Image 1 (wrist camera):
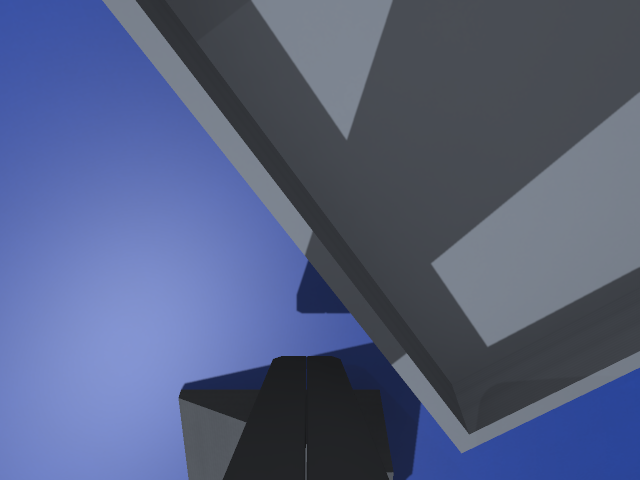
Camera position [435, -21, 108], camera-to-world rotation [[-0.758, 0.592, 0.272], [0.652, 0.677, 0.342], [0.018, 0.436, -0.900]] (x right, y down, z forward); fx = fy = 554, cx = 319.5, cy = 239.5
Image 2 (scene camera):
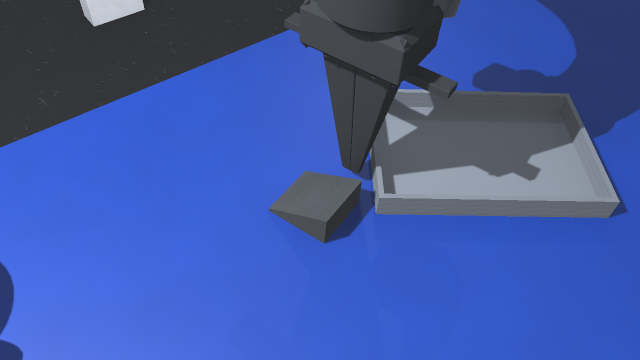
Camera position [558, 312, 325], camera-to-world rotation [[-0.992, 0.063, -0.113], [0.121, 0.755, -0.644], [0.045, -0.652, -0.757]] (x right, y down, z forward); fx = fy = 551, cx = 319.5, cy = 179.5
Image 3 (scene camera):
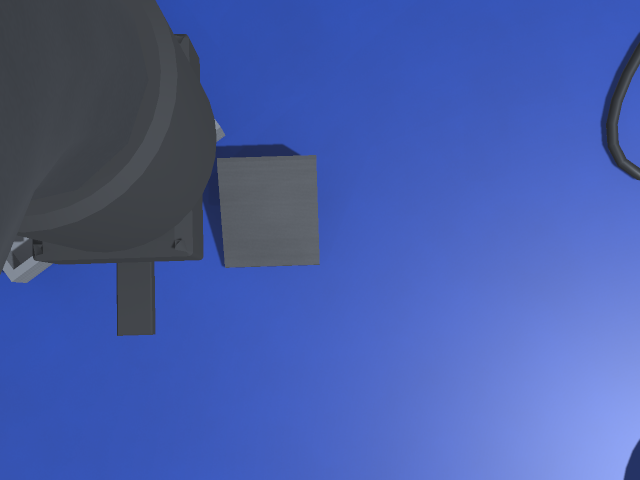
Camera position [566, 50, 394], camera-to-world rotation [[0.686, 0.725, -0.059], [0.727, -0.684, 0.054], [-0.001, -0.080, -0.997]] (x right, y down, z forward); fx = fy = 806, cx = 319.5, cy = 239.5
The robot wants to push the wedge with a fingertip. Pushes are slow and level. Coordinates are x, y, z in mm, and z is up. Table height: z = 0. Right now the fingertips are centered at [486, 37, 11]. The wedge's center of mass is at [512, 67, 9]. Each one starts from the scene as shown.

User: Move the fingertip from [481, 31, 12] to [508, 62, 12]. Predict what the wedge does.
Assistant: It slides along with almost no turn.

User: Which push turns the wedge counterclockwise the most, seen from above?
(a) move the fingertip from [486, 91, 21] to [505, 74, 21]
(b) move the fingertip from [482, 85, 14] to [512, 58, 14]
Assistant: (b)

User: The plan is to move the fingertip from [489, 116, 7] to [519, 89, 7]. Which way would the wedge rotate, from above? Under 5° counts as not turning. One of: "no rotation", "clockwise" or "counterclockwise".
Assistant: clockwise

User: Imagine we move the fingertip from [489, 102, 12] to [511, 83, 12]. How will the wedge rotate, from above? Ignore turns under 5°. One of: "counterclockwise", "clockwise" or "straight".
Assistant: clockwise

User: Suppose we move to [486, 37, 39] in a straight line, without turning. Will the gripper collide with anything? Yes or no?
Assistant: No

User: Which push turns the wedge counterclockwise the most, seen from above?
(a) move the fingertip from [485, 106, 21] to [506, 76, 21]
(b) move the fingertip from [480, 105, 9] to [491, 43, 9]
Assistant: (b)

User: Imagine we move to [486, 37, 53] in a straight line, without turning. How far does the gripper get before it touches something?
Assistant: All the way
